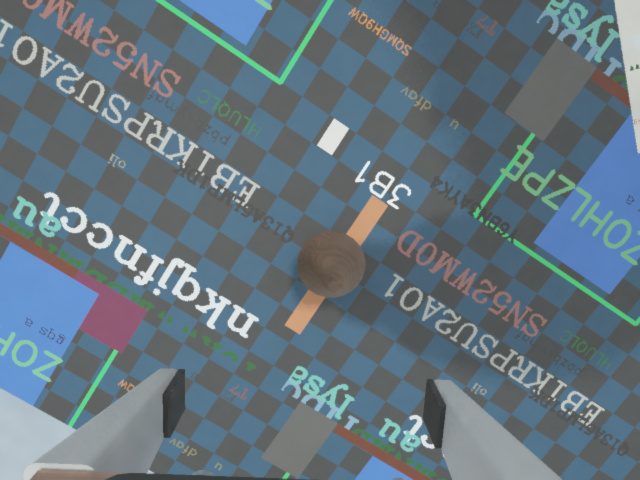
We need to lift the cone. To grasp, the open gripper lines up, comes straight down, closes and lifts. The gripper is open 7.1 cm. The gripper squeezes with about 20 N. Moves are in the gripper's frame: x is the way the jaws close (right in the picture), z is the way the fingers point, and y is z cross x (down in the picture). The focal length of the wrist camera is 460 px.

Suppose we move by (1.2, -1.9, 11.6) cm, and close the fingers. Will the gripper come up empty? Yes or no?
Yes

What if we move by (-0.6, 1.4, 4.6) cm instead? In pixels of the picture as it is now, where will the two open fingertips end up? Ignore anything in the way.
(203, 363) and (380, 370)

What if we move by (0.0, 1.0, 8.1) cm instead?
(233, 322) and (382, 328)

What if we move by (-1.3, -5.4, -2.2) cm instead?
(100, 216) and (411, 230)

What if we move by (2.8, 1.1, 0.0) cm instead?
(279, 426) and (513, 435)
